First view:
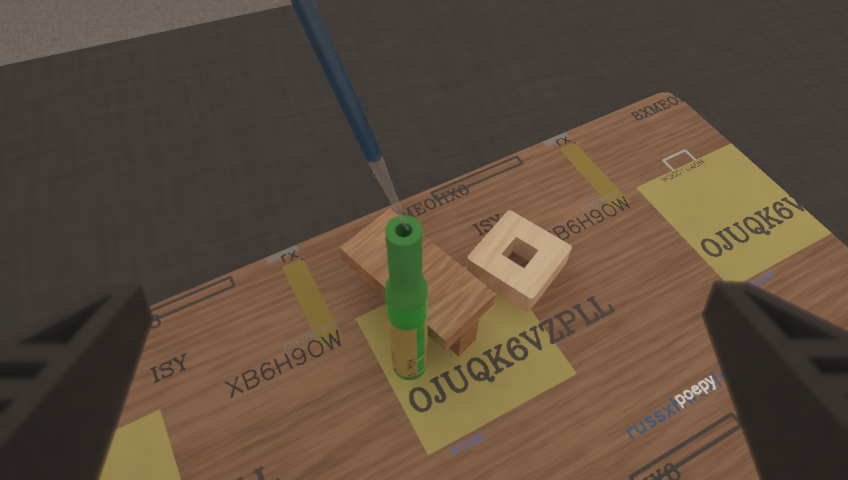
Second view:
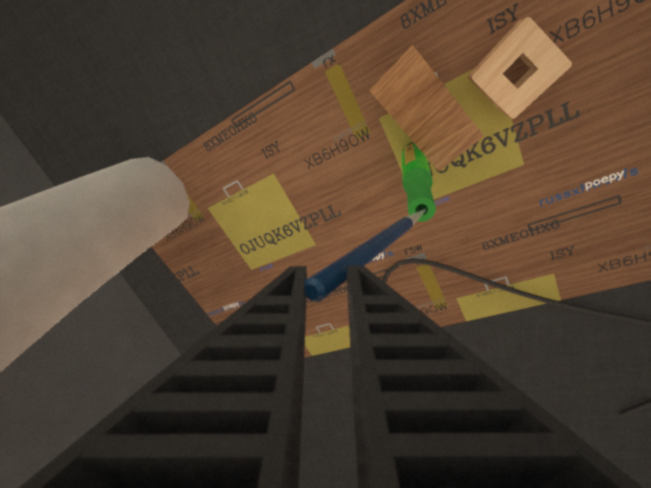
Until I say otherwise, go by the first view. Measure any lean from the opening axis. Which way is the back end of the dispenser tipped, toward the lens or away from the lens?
Away from the lens
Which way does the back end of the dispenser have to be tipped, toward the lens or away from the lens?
Toward the lens
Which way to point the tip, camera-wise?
Away from the camera.
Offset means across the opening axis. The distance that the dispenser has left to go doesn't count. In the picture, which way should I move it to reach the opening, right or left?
left
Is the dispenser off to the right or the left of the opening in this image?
The right
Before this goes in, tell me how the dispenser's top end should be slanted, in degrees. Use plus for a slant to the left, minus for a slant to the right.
-17.2°
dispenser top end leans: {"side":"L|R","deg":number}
{"side":"L","deg":17.2}
